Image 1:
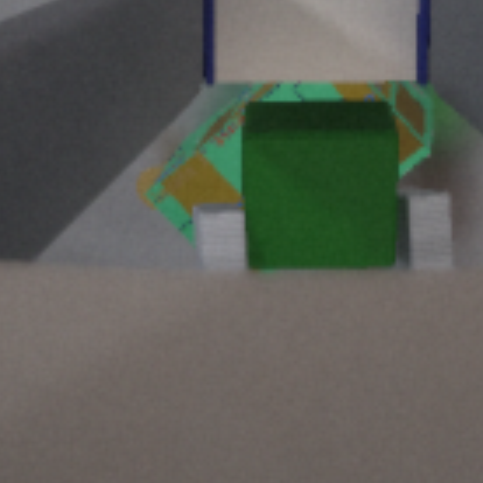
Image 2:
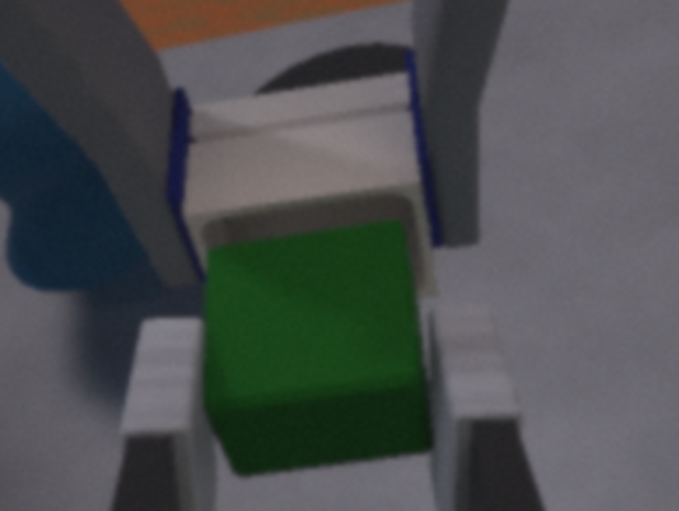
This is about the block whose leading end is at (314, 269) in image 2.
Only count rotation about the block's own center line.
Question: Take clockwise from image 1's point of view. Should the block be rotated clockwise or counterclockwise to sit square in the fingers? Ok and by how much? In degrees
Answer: counterclockwise, 9°

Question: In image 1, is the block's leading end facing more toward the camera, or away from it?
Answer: toward

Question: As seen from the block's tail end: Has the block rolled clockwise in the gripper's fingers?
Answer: no

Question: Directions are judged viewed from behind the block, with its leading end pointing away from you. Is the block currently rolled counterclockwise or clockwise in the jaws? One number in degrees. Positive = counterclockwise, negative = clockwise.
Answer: 9
